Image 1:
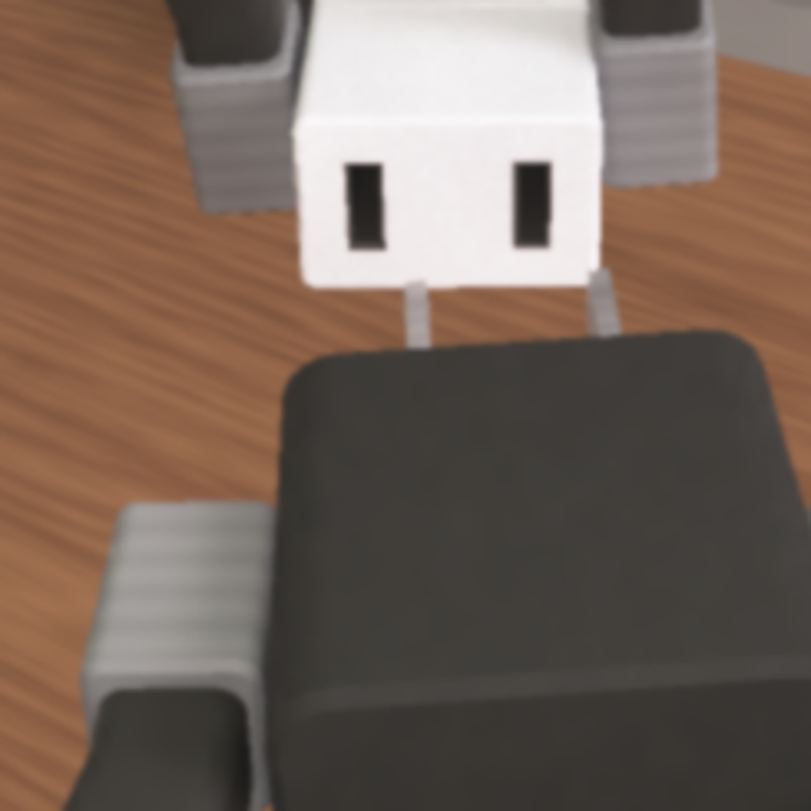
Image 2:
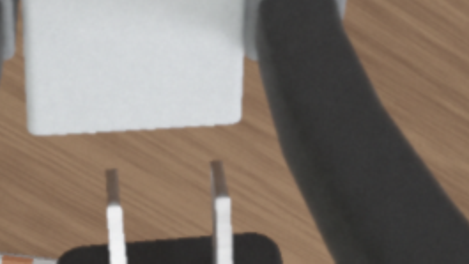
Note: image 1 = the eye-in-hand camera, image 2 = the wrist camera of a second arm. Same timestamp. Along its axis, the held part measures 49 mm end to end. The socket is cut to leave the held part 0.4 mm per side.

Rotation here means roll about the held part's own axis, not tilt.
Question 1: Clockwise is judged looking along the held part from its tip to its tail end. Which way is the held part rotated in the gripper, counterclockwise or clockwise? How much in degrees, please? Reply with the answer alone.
clockwise, 2 degrees

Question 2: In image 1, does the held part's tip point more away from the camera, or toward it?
away
